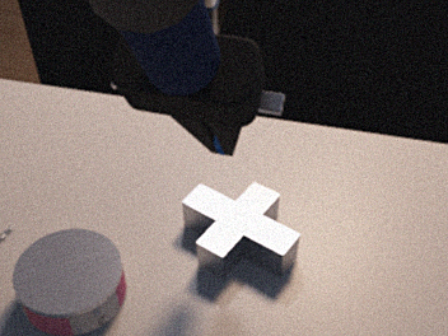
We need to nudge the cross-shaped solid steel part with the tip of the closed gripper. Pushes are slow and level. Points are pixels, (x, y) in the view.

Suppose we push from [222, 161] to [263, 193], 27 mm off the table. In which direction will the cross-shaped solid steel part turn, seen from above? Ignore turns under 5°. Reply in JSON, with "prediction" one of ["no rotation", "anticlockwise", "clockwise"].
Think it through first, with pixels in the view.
In the view, it goes mostly right.
The center of mass is at [239, 229]. Projected to the push's height, it's at [239, 220].
The push's line passes above the center of mass.
Pushing right, above the center of mass, turns it clockwise.
Answer: {"prediction": "clockwise"}
